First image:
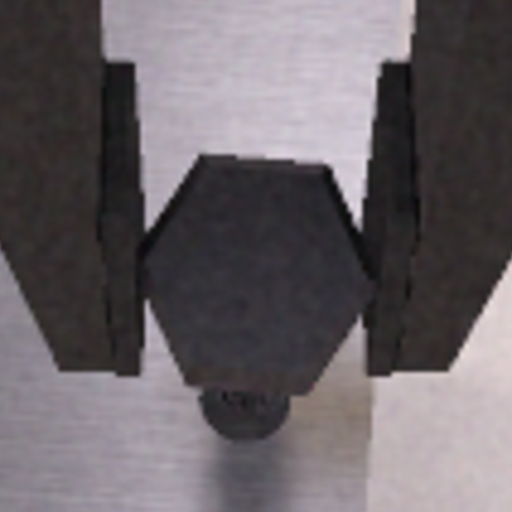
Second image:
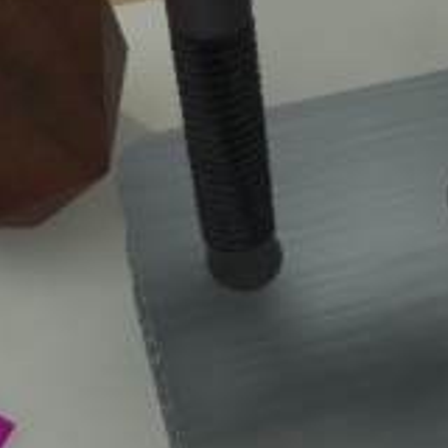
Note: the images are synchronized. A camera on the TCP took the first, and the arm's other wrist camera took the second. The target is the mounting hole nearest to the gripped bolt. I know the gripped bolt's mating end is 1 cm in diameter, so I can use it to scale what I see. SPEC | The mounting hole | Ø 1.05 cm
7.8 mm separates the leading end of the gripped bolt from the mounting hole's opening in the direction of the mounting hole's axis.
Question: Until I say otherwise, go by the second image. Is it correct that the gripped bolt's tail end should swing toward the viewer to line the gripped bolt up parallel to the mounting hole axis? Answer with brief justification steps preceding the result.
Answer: Tip at [238, 231]
30 mm back along its center line: [213, 38]
If it were straight, that would be at [240, 103]
The difference has a component of 74.1 px away from the viewer
At about 7.36 px/mm, that's 74.1 / 7.36 = 10.1 mm
Its tail end leans asin(10.1 / 30) = 20° that way, so its tip points toward the viewer
Answer: Yes
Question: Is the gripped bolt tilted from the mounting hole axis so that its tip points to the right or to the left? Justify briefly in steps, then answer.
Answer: Tip at [238, 231]
30 mm back along its center line: [213, 38]
If it were straight, that would be at [240, 103]
The difference has a component of 29.2 px to the left
At about 9.0 px/mm, that's 29.2 / 9.0 = 3.2 mm
Its tail end leans asin(3.2 / 30) = 6° that way, so its tip points to the right
Answer: Right
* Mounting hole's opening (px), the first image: [245, 399]
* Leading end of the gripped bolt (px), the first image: [254, 367]
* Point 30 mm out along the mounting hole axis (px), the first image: [249, 261]
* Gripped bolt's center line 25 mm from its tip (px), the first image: [254, 338]
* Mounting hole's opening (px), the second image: [244, 256]
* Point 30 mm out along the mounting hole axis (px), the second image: [247, 139]
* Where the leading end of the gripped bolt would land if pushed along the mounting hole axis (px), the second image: [238, 258]
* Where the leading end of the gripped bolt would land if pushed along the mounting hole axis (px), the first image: [252, 399]
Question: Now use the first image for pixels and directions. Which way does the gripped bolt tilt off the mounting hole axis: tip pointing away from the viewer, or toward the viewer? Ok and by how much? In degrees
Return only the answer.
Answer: Away, 21 degrees
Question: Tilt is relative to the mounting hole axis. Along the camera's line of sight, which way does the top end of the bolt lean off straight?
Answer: Toward the camera
